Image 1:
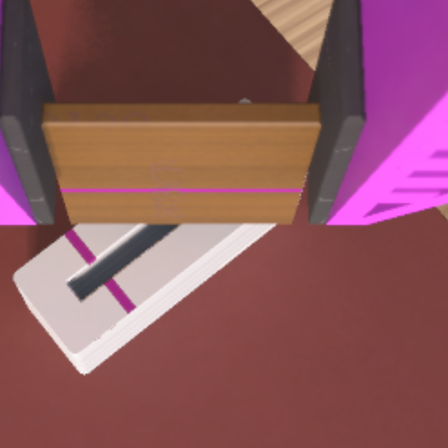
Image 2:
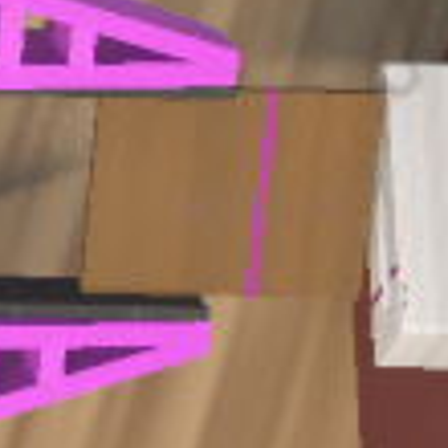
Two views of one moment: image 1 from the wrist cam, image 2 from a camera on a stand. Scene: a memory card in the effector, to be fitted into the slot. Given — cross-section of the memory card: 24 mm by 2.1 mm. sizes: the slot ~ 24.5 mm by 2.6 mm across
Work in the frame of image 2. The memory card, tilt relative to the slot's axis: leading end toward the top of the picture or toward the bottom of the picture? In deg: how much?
0.0°

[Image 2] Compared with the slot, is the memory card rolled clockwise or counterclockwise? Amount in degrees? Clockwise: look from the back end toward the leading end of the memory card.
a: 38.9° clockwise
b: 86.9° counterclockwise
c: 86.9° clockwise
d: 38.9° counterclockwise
a

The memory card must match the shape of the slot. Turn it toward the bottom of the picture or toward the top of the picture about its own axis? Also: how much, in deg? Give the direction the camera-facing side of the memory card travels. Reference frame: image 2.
38.9° up

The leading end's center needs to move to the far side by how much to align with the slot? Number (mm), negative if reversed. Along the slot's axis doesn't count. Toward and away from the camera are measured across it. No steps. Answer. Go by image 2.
0
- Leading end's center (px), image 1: (181, 215)
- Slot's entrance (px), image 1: (162, 222)
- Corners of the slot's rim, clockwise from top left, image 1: (66, 282), (240, 148), (255, 165), (81, 300)
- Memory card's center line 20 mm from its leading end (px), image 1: (181, 157)
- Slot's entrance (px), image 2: (380, 214)
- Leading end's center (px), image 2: (370, 195)
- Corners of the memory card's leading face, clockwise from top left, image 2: (380, 89), (385, 94), (360, 299), (355, 294)
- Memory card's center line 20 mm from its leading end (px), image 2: (194, 191)
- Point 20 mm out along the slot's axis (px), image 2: (204, 210)
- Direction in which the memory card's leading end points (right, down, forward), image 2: [1.00, 0.02, -0.01]
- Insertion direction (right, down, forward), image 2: [1.00, 0.02, -0.01]
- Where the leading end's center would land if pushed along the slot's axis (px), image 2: (381, 195)
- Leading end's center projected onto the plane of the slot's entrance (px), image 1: (181, 218)
